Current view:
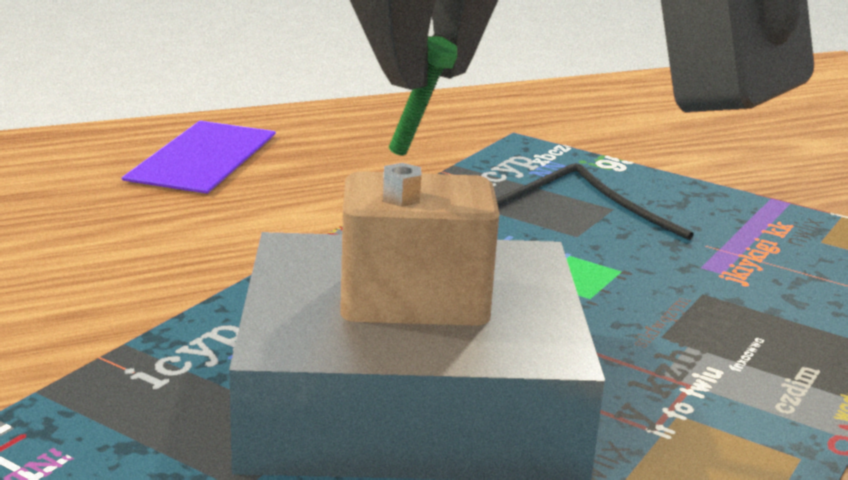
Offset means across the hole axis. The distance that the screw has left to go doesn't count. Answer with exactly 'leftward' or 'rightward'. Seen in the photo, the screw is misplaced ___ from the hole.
leftward
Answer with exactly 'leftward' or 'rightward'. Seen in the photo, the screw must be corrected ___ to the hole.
rightward
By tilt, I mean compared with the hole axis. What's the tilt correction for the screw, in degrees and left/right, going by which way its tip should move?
17° right
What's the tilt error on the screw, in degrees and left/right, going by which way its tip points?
17° left
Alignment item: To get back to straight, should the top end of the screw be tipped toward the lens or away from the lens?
The top end should be tipped 11° away from the lens.
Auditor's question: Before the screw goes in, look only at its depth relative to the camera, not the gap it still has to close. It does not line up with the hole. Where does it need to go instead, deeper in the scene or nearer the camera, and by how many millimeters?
Deeper in the scene, 2.5 mm
